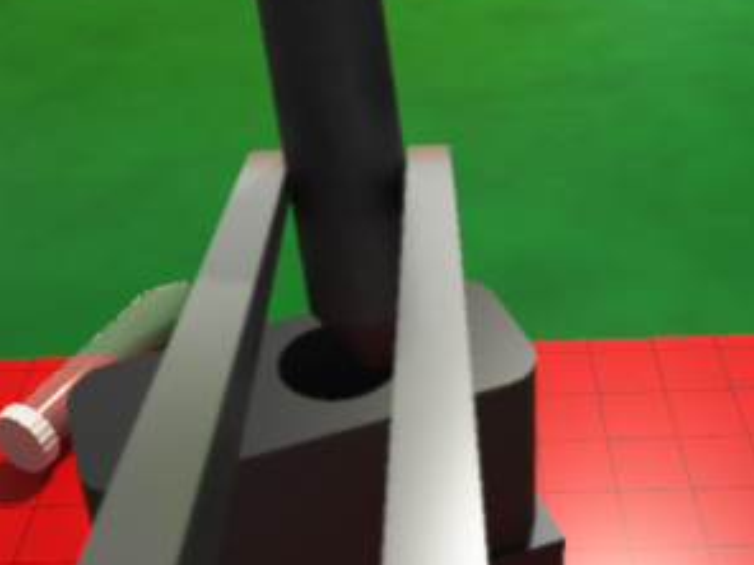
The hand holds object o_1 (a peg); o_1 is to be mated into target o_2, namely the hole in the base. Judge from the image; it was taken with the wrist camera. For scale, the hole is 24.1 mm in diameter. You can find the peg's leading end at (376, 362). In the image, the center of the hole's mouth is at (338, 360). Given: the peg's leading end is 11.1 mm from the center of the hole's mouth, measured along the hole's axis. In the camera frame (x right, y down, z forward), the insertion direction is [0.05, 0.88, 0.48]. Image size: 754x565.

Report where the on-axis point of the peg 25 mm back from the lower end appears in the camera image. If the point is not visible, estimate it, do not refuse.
(355, 230)

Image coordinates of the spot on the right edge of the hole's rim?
(400, 353)

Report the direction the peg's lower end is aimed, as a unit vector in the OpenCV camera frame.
[0.14, 0.95, 0.27]

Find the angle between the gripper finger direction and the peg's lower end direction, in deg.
103°

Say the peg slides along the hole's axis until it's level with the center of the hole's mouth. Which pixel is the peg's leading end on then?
(380, 410)

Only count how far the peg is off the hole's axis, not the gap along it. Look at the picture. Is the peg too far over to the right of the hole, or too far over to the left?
right

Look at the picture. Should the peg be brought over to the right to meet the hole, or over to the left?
left

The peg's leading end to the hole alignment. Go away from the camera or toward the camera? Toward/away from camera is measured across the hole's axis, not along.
Away

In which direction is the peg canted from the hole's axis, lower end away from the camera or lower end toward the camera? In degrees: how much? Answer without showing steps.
Toward, 13°

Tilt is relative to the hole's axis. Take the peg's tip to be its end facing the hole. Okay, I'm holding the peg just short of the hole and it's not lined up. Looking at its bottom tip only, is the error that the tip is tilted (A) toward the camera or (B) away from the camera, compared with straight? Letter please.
A

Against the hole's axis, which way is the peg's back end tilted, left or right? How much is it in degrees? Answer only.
Left, 4°

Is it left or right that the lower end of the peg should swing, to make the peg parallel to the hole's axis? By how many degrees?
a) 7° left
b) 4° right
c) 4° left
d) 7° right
c
